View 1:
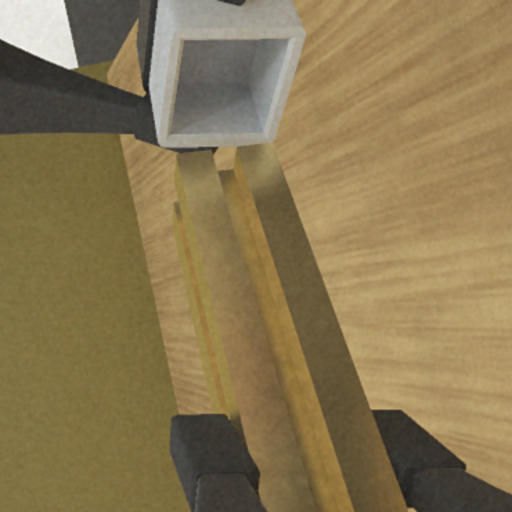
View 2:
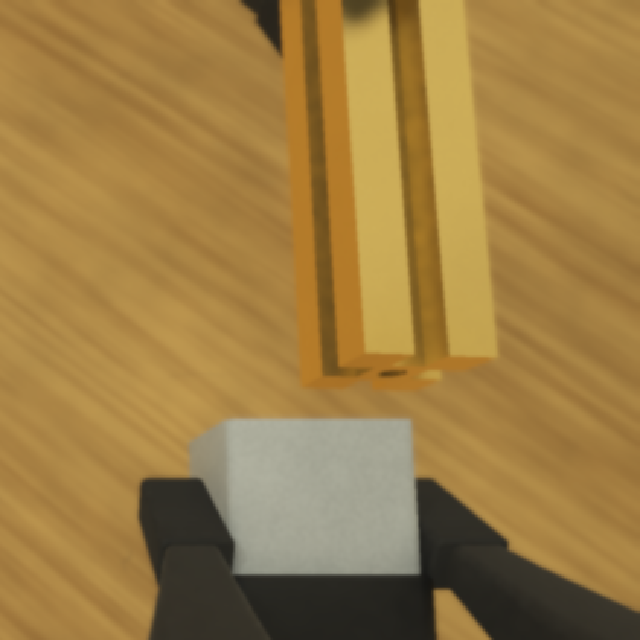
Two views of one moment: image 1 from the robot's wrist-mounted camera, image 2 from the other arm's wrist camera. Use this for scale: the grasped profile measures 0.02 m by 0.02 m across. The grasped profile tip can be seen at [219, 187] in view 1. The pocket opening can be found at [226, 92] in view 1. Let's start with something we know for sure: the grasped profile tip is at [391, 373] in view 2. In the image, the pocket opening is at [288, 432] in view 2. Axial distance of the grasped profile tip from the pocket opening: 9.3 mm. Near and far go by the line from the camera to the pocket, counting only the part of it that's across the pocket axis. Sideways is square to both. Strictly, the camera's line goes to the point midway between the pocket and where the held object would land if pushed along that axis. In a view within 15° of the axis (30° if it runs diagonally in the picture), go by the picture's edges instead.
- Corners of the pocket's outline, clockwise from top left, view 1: [184, 42], [290, 41], [264, 135], [170, 136]
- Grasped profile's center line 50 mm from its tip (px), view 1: [272, 372]
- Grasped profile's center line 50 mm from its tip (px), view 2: [370, 81]
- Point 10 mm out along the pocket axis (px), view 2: [286, 369]
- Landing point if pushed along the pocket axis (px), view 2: [395, 432]
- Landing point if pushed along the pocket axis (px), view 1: [212, 159]
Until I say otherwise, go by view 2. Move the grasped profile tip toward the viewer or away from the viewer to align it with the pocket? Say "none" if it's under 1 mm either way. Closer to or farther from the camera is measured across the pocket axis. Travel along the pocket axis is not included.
Toward
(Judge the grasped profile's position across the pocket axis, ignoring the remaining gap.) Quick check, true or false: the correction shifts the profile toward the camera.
True
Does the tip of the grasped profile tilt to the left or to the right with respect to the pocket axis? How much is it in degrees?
Right, 1°
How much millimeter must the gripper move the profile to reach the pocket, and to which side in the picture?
15 mm to the left
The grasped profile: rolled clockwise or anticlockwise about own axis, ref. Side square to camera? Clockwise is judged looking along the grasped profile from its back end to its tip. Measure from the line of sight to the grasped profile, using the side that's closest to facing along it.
Anticlockwise
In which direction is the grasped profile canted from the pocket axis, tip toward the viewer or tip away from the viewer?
Toward
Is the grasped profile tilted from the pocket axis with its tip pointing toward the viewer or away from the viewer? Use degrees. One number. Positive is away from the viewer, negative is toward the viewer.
-2
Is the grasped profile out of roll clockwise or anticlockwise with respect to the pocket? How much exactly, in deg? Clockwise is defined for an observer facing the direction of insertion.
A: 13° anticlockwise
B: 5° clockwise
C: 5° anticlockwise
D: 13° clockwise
C
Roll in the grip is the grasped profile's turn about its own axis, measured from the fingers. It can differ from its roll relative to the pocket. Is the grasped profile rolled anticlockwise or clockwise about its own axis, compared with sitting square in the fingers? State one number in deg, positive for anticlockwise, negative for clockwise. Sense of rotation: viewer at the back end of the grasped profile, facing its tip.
5
